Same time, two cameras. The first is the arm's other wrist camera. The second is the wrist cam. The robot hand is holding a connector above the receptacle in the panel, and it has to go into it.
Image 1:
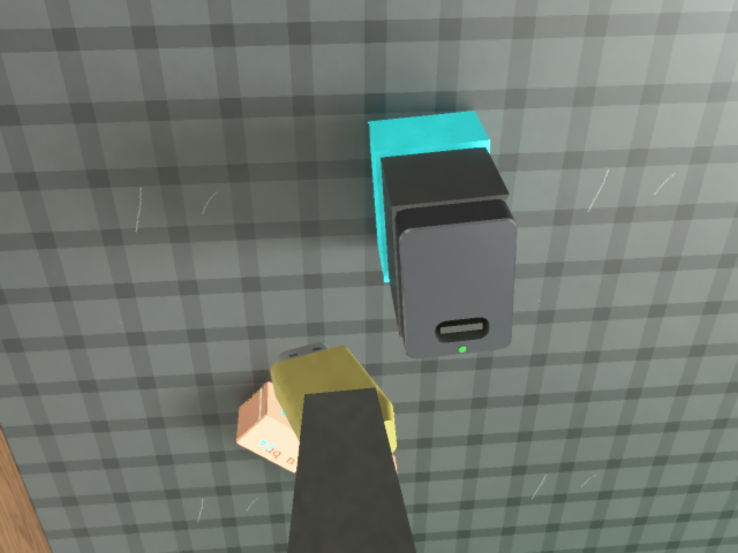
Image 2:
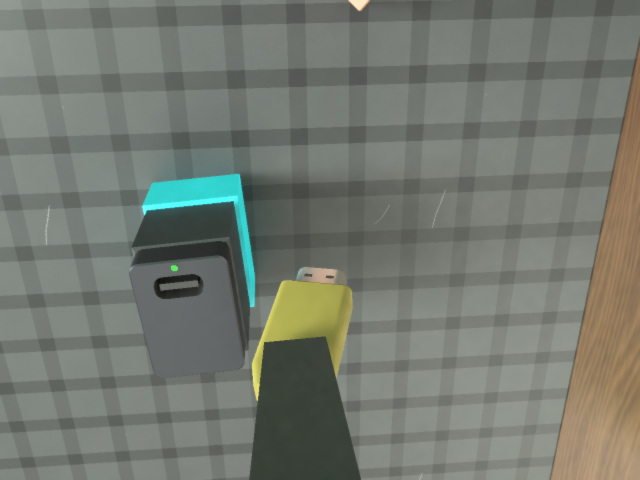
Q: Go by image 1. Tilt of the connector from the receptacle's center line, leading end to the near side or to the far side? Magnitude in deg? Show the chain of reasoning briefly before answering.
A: Leading end at (303, 358)
10 mm back along its center line: (313, 375)
If it were straight, that would be at (303, 384)
The difference has a component of 5.7 px to the near side
At about 2.92 px/mm, that's 5.7 / 2.92 = 2.0 mm
Its rear end leans asin(2.0 / 10) = 12° that way, so its leading end points to the far side
=> Far side, 12°
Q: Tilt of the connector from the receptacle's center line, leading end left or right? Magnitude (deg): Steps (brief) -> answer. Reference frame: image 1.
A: Leading end at (303, 358)
10 mm back along its center line: (313, 375)
If it were straight, that would be at (303, 384)
The difference has a component of 11.9 px right
At about 3.92 px/mm, that's 11.9 / 3.92 = 3.0 mm
Its rear end leans asin(3.0 / 10) = 17° that way, so its leading end points left
=> Left, 17°
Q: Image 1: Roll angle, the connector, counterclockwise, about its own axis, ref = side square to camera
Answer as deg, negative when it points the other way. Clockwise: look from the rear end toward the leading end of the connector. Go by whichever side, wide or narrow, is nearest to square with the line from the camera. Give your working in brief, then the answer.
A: Across its leading end, its midline runs from (276, 365) to (328, 351)
Square to the camera, that would run from (279, 373) to (325, 343)
So it's rolled about 21° clockwise
=> -21
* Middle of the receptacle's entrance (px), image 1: (462, 330)
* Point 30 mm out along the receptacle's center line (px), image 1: (485, 409)
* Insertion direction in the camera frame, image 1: [-0.09, -0.57, 0.82]
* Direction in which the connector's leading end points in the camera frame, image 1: [-0.35, -0.33, 0.88]
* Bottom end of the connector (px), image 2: (322, 276)
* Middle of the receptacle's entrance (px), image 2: (178, 286)
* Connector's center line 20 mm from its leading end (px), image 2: (308, 325)
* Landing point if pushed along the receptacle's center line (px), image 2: (321, 270)
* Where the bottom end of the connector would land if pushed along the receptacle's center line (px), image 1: (302, 348)
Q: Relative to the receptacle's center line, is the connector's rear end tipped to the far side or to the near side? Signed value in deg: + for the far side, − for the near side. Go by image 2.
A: 15
